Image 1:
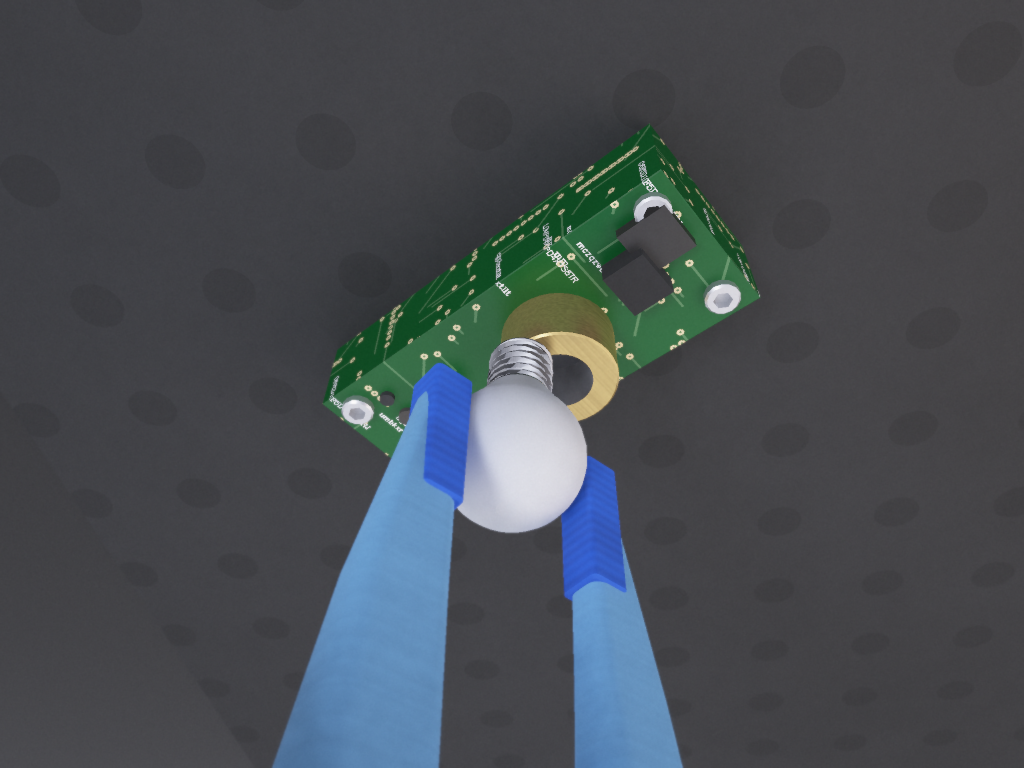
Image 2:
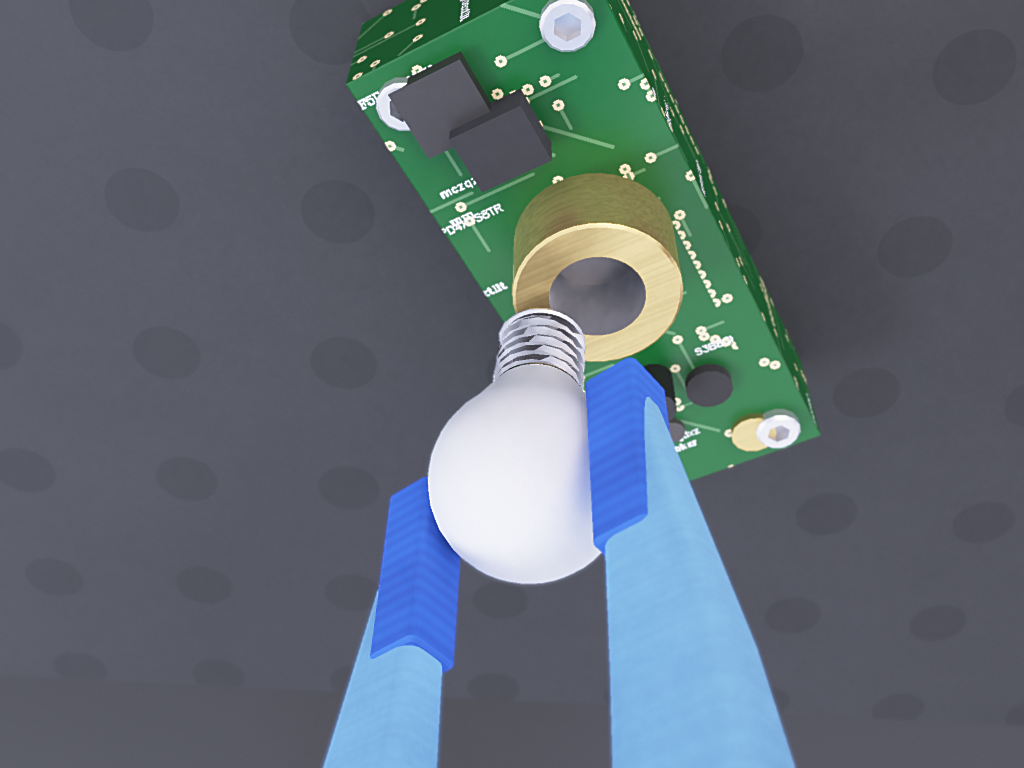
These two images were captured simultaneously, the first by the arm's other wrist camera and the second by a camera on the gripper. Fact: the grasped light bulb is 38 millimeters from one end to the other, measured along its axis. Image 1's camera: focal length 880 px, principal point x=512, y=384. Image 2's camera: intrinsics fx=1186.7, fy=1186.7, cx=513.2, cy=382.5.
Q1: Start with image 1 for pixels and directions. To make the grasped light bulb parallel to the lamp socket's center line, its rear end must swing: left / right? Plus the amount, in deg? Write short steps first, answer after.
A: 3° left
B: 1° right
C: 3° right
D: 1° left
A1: Leading end at x=521, y=362
30 mm back along its center line: x=510, y=472
If it were straight, that would be at x=520, y=480
The difference has a component of 9.3 px left
At about 6.32 px/mm, that's 9.3 / 6.32 = 1.5 mm
Its rear end leans asin(1.5 / 30) = 3° that way, so its leading end points right
Answer: C

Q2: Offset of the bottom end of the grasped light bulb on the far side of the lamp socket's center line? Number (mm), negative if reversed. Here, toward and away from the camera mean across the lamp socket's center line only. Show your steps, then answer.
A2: Image 1: leading end at x=521, y=362, lamp socket at x=559, y=381
Image 2: leading end at x=542, y=339, lamp socket at x=597, y=297
Let g be the gap along the axis, d the offset away from image 1's camera, and s the offset to the right in image 1
s ≈ -7.0 mm
In image 1 it looks -3.7 mm out along the axis: 0.64 g + 0.77 d + 0.02 s = -3.7
In image 2 it looks -7.8 mm across the axis (right is positive): 0.96 d + 0.27 s = -7.8
Solving: g = 1.8 mm, d = -6.2 mm
Answer: -6.2

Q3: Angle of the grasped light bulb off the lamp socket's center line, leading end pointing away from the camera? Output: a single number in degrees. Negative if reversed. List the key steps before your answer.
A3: Leading end at x=521, y=362
30 mm back along its center line: x=510, y=472
If it were straight, that would be at x=520, y=480
The difference has a component of 7.7 px towards the camera
At about 4.44 px/mm, that's 7.7 / 4.44 = 1.7 mm
Its rear end leans asin(1.7 / 30) = 3° that way, so its leading end points away from the camera
Answer: 3

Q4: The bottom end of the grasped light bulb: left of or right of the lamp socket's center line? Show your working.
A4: Leading end at x=521, y=362, lamp socket at x=559, y=381
Gap along the axis ≈ 1.8 mm
Pushed straight in, it lands at x=521, y=356
Its miss has a component of 37.0 px left
Scale that way ≈ 5.31 px/mm
Offset = 37.0 / 5.31 = 7.0 mm
Answer: Left
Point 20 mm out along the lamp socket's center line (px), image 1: x=562, y=454
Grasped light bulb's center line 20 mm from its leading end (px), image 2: x=532, y=443
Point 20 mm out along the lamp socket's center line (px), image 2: x=604, y=394
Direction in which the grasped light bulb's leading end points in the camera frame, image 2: [0.08, -0.67, 0.74]
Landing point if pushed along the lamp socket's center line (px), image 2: x=542, y=331
